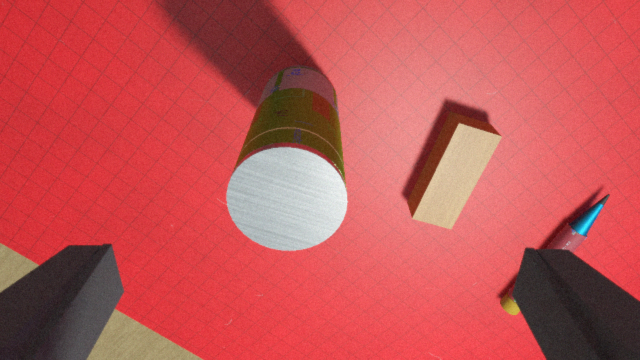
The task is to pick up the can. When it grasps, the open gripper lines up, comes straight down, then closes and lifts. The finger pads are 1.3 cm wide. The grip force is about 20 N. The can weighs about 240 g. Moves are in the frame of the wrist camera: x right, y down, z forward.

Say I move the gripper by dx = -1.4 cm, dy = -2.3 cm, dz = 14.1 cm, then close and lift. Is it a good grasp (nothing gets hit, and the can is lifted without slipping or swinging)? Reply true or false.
true

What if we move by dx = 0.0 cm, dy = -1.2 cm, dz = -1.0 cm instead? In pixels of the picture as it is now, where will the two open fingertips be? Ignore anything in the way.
(93, 213) and (542, 217)
